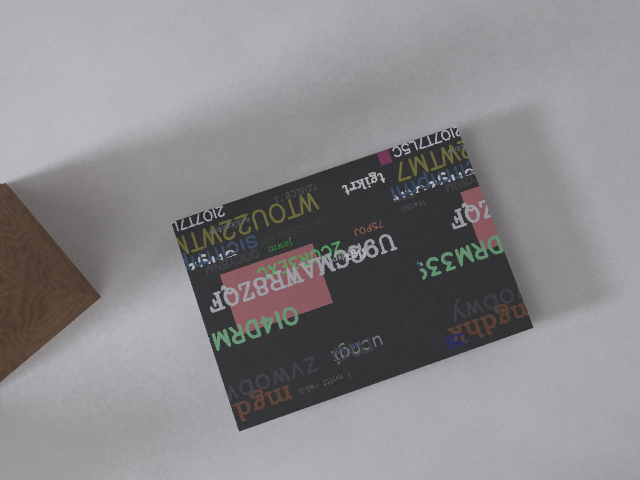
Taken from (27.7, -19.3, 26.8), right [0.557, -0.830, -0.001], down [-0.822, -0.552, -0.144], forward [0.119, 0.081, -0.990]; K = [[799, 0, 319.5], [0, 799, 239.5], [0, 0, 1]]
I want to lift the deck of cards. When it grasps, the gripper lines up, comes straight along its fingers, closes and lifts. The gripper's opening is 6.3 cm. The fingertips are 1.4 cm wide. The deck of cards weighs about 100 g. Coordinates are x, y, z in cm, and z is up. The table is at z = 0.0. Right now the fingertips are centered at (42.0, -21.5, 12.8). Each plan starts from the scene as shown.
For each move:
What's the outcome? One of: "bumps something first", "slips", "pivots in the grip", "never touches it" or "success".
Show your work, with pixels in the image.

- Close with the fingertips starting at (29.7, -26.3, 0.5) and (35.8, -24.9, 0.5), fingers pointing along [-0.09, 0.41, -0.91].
Open fingertips: (536, 425) and (597, 244)
Their height above the table: 0.5 cm
Way in: clear.
Between the pads: nothing. They close 0.9 cm to the side of it.
Answer: never touches it

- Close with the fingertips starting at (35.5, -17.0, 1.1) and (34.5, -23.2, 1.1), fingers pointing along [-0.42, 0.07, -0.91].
Open fingertips: (394, 119) and (537, 248)
Their height above the table: 1.1 cm
Way in: clear.
The fingers overlap it by 1.2 cm from their tips.
They meet a corner or a slope.
That's too steep for friction to hold.
Answer: slips
